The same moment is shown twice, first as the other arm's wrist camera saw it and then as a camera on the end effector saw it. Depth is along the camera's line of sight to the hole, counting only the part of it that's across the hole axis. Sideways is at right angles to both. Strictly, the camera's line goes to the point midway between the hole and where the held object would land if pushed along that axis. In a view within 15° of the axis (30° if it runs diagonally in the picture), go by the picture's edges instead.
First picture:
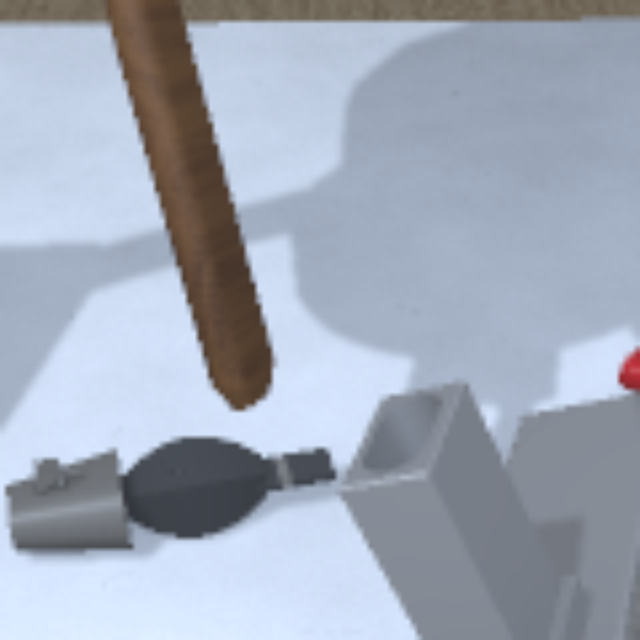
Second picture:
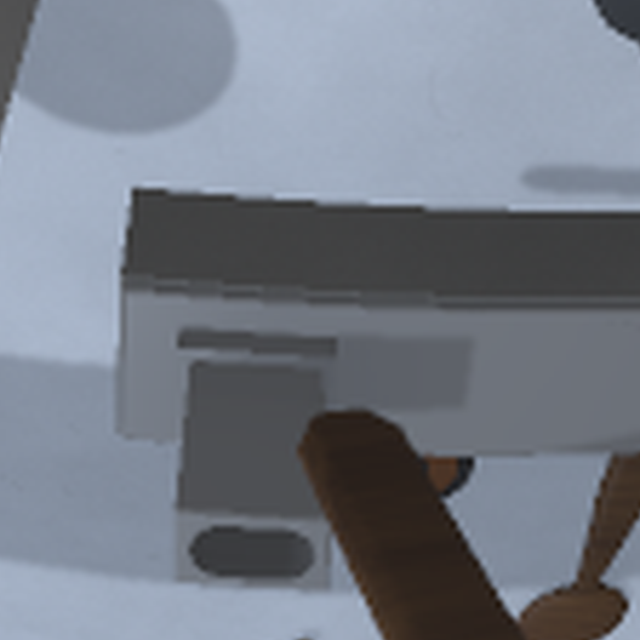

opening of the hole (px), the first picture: (402,432)
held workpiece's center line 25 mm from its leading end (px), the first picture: (200,213)
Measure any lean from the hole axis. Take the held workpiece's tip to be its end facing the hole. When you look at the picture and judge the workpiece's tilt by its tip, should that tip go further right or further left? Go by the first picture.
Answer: The tip should go further right.
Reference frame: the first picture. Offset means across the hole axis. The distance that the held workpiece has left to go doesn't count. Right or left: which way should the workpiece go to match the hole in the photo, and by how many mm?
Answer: Right, 14.7 mm
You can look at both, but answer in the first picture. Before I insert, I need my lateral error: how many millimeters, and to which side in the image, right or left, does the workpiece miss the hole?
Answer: 14.7 mm, left
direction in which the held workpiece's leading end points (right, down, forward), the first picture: [0.20, 0.92, 0.33]
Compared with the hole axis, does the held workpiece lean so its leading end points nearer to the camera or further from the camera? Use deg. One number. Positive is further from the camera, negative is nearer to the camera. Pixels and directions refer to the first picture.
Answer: -9
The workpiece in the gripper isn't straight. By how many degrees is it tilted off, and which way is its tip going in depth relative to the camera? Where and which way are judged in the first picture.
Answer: 9°, tip toward the camera
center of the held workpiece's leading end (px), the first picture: (251,400)
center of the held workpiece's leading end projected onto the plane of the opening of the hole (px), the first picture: (264,423)
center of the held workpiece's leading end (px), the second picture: (340,421)
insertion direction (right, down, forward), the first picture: [0.36, 0.78, 0.51]
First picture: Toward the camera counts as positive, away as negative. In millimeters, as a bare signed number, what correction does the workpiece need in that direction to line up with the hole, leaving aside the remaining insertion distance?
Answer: 20.0
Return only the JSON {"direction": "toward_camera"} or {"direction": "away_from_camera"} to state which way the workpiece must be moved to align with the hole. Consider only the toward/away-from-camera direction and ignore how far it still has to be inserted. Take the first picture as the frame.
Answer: {"direction": "toward_camera"}
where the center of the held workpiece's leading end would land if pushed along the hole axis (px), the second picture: (338,402)
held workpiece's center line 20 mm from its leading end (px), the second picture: (402,543)
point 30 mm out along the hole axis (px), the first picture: (293,217)
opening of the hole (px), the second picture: (252,553)
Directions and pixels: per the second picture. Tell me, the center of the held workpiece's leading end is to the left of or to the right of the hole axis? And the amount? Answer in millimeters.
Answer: 10.5 mm right
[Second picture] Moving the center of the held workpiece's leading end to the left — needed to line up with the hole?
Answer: yes
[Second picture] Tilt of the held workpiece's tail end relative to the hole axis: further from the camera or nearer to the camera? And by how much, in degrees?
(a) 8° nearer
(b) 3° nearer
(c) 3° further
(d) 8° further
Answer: d
